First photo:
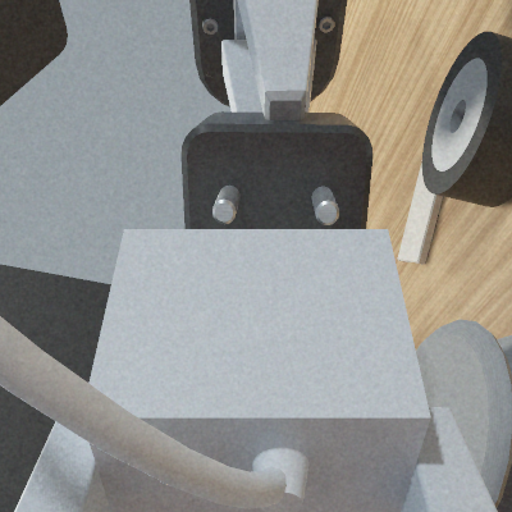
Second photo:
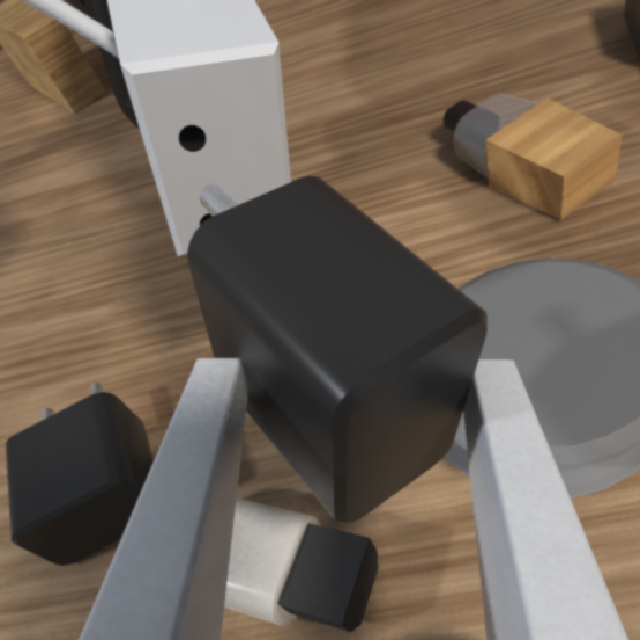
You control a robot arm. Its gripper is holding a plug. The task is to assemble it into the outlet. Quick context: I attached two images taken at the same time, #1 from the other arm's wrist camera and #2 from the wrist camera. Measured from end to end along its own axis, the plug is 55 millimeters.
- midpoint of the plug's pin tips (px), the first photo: (275, 213)
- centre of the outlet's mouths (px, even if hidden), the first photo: (274, 273)
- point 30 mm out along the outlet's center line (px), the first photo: (272, 180)
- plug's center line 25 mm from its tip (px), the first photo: (276, 189)
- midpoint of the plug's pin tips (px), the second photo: (218, 239)
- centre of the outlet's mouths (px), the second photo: (202, 183)
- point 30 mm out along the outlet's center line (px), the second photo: (231, 277)
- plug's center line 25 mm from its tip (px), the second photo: (294, 316)
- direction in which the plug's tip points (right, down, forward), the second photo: [-0.61, -0.66, 0.44]
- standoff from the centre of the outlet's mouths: 18 mm
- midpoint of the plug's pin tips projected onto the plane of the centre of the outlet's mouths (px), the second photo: (202, 186)
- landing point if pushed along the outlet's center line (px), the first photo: (277, 272)

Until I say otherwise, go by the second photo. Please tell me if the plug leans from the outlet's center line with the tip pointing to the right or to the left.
left

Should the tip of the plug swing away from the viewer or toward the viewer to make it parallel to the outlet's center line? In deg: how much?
away, 3°

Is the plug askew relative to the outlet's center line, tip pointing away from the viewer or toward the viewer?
toward

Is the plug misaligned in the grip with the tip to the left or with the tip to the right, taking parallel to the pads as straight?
left

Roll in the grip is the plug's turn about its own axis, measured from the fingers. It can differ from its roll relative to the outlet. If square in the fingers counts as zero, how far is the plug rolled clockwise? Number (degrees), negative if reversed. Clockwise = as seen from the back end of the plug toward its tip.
+1

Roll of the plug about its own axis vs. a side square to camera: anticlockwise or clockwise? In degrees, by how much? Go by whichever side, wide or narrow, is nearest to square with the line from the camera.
clockwise, 27°

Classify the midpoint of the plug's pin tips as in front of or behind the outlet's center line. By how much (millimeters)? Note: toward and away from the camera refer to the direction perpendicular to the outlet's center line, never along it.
0 mm

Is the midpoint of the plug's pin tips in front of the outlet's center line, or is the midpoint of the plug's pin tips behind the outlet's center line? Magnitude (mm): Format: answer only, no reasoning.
0 mm
